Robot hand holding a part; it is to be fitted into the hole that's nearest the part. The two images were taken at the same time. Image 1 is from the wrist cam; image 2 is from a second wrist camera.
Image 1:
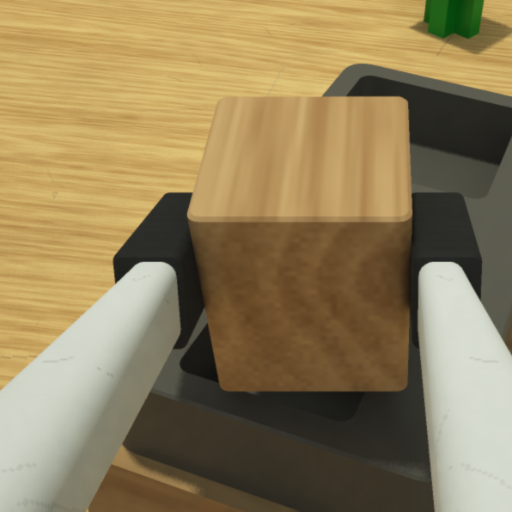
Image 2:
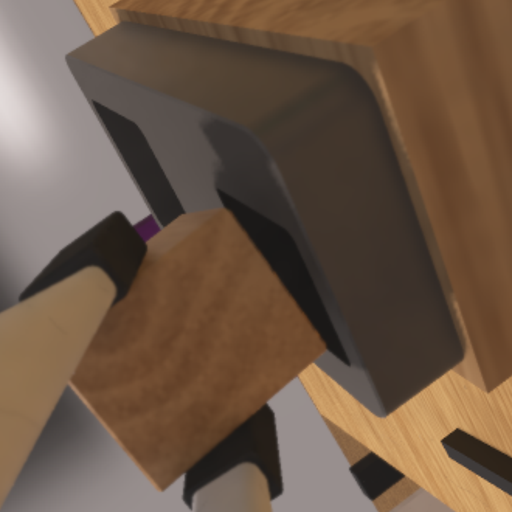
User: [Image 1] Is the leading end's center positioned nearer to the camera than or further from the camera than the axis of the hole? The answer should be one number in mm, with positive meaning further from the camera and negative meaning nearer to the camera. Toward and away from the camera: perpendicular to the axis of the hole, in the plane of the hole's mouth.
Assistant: -2.9
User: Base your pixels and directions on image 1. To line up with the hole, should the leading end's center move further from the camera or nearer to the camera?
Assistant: further
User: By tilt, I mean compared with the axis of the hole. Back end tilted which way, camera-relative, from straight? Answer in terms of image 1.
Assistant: Toward the camera.
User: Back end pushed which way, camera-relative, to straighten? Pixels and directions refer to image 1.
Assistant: Away from the camera.
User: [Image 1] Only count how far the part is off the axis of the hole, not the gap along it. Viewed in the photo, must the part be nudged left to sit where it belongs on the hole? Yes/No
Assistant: Yes
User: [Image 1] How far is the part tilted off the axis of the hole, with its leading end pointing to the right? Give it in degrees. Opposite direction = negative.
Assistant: +5
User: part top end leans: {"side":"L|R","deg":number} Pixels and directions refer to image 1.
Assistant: {"side":"L","deg":5}
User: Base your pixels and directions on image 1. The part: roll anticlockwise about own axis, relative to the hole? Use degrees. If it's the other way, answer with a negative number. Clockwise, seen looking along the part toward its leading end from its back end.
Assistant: +19
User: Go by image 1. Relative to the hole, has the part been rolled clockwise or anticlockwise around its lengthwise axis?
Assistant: anticlockwise
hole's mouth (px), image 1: [297, 332]
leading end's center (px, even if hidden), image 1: [318, 322]
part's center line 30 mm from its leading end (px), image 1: [308, 177]
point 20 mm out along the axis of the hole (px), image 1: [300, 240]
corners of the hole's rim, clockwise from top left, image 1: [255, 257], [407, 301], [349, 425], [174, 368]
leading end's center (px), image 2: [250, 276]
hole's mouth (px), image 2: [281, 275]
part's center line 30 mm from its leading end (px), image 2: [112, 389]
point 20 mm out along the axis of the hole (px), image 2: [188, 338]
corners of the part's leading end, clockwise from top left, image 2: [183, 215], [228, 207], [328, 347], [268, 330]
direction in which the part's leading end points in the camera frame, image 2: [0.76, -0.62, 0.19]
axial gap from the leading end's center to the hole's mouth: 5.4 mm
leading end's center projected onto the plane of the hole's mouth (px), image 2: [276, 259]
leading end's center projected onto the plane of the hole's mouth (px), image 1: [317, 346]
